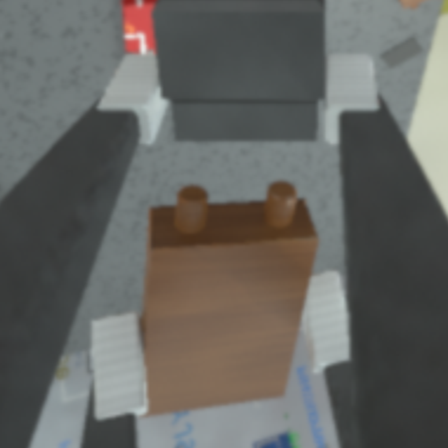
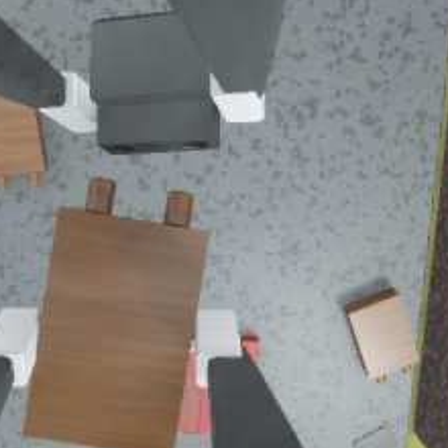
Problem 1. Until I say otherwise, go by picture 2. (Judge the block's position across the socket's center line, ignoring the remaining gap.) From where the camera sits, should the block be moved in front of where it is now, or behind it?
behind
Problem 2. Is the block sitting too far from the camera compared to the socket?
No
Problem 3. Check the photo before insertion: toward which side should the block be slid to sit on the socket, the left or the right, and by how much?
The right, 4.2 mm
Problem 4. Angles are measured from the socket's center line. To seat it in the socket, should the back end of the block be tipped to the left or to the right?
right
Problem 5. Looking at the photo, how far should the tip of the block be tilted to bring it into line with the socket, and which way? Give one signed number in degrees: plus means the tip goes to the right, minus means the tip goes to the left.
-8.9°
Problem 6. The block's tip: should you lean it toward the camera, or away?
away
